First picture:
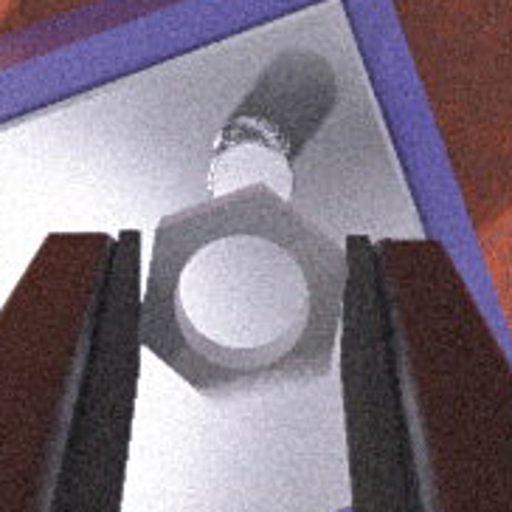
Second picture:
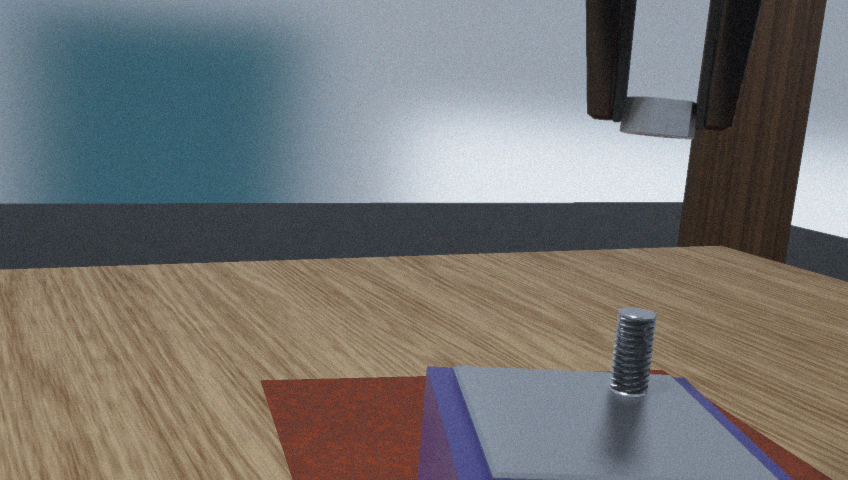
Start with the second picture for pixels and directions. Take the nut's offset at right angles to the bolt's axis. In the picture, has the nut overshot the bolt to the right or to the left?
It has overshot to the left.
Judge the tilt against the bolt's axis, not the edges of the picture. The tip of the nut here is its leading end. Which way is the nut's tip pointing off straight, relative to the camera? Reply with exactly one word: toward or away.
toward
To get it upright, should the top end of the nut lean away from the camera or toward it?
toward
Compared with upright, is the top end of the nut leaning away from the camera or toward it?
away
